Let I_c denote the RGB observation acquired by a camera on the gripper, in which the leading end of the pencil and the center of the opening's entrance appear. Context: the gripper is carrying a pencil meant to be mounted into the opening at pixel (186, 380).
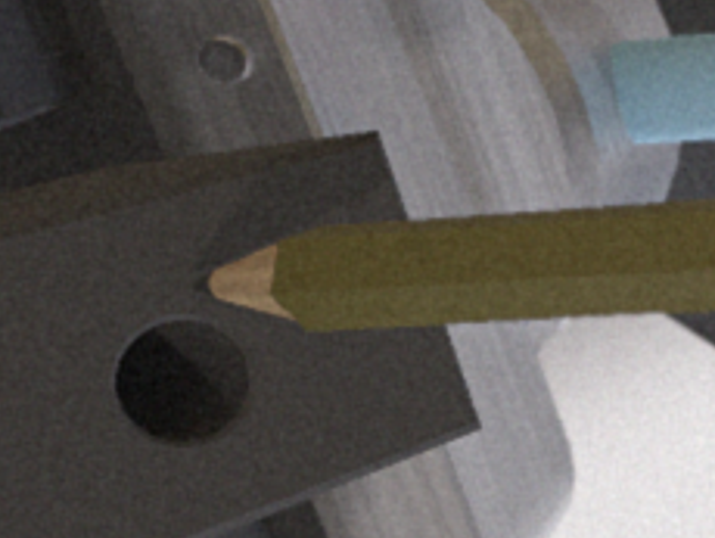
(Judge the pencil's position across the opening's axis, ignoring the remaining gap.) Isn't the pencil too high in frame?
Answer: Yes
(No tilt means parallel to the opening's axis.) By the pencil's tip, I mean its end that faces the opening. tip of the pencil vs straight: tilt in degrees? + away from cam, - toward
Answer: -15°
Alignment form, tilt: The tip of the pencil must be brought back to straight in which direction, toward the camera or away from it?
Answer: The tip must be brought back 15° away from the camera.
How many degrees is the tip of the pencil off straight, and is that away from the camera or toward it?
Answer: 15°, toward the camera
